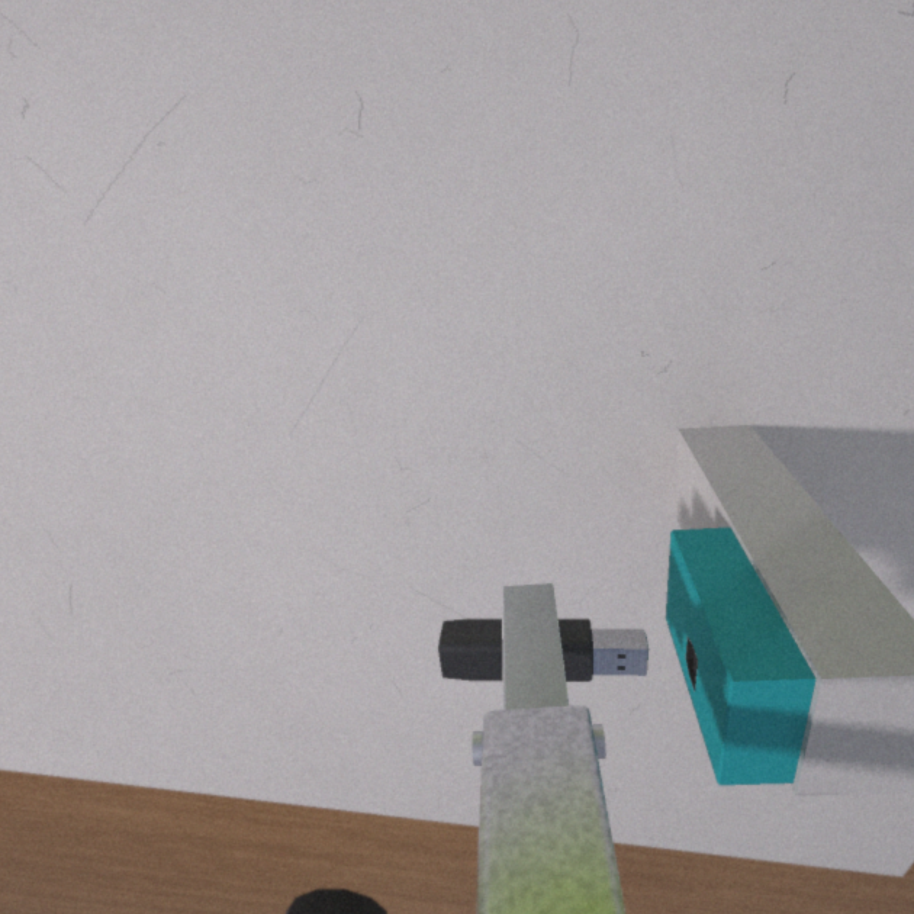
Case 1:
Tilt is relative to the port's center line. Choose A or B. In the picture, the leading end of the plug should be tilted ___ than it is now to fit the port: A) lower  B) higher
B
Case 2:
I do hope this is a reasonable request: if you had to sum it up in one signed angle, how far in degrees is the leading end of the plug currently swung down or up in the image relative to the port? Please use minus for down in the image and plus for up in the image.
-2.5°
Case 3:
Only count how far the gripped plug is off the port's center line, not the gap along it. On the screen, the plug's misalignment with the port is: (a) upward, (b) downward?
(a) upward
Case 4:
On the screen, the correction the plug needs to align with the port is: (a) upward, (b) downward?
(b) downward
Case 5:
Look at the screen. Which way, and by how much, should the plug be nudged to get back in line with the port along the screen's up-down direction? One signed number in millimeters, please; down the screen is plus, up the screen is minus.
+2.9 mm
